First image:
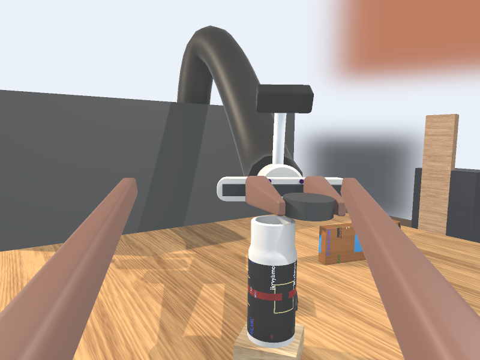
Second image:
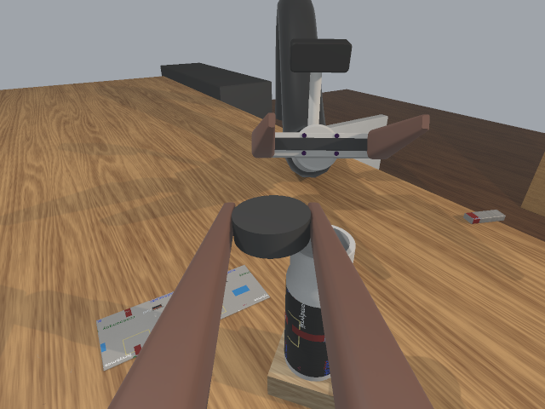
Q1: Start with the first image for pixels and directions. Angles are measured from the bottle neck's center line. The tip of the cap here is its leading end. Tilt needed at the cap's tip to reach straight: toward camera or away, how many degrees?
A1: Toward, 2°
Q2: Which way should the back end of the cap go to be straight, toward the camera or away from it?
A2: Away from the camera, by 2°.
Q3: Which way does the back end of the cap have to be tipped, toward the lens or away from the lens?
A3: Away from the lens
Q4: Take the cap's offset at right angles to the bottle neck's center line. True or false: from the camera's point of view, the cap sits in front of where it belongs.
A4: False
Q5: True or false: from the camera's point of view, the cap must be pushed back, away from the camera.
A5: False
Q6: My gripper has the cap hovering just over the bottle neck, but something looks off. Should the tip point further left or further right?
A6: Further right.
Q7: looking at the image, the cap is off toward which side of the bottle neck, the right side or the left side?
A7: the right side
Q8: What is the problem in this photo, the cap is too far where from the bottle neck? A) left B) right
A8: B
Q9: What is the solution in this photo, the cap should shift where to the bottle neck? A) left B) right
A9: A
